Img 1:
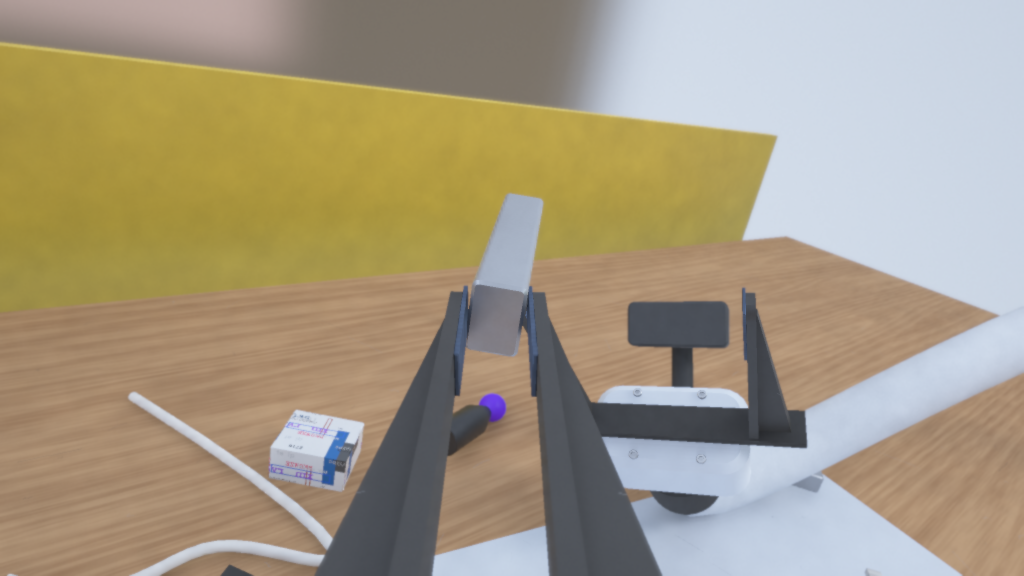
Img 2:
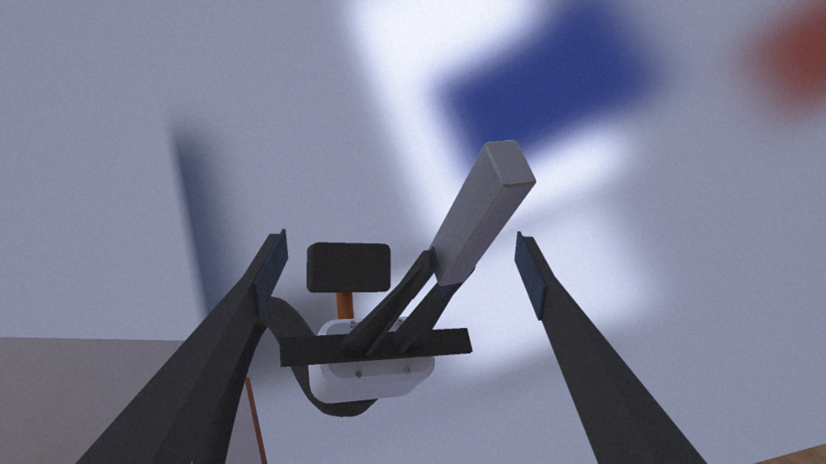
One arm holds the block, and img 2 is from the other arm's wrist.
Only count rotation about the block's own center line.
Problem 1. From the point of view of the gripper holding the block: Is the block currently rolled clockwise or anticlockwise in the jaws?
Clockwise

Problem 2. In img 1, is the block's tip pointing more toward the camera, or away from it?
Away

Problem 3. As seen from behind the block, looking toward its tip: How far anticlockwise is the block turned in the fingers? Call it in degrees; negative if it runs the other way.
-7.6

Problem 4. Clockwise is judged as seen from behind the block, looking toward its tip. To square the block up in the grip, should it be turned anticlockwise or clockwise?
Anticlockwise
